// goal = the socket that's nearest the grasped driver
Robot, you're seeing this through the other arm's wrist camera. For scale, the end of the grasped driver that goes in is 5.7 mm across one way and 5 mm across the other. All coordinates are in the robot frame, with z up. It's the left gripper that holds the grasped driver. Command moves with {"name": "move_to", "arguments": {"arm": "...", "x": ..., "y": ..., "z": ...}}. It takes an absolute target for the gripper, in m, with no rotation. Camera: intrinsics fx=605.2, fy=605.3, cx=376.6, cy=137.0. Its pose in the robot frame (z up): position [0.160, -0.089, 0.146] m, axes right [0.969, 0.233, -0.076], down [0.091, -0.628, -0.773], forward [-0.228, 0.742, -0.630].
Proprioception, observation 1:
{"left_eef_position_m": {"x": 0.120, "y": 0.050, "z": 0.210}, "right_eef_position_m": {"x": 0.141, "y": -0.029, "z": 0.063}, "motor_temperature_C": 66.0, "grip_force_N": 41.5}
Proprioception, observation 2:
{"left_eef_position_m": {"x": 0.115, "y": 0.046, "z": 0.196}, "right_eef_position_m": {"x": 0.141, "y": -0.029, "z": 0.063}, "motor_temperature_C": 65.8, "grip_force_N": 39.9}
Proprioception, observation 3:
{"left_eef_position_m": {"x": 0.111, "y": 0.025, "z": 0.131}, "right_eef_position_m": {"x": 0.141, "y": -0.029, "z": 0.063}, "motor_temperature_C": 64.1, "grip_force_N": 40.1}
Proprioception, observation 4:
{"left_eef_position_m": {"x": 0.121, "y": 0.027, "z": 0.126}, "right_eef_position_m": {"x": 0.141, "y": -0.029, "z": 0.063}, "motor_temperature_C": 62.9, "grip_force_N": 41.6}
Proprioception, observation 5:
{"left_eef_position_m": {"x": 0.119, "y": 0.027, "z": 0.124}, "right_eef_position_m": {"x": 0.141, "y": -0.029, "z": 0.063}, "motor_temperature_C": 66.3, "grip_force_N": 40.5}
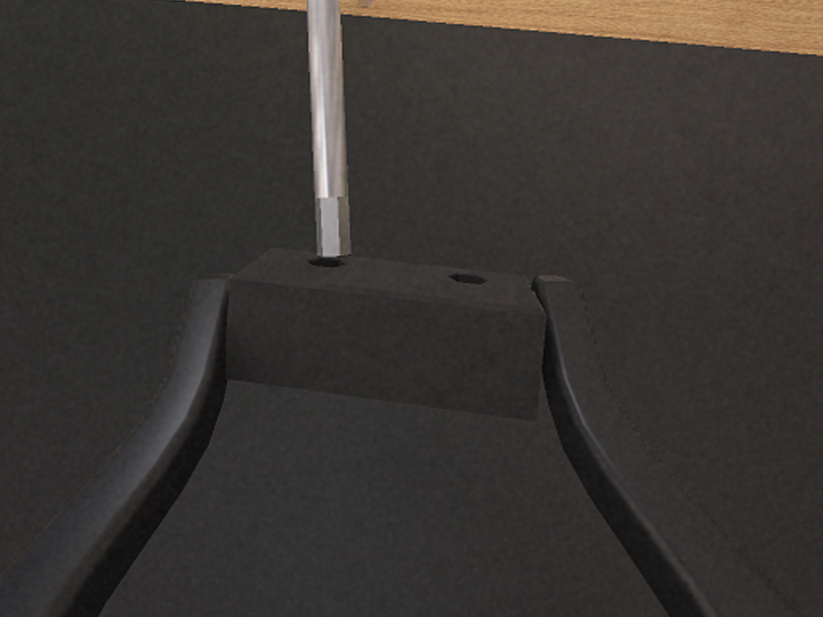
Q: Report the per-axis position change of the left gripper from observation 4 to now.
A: {"x": -0.002, "y": 0.000, "z": -0.002}
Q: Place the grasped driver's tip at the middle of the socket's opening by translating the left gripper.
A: {"name": "move_to", "arguments": {"arm": "left", "x": 0.117, "y": 0.027, "z": 0.123}}
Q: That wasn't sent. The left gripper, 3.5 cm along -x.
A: {"name": "move_to", "arguments": {"arm": "left", "x": 0.084, "y": 0.027, "z": 0.124}}
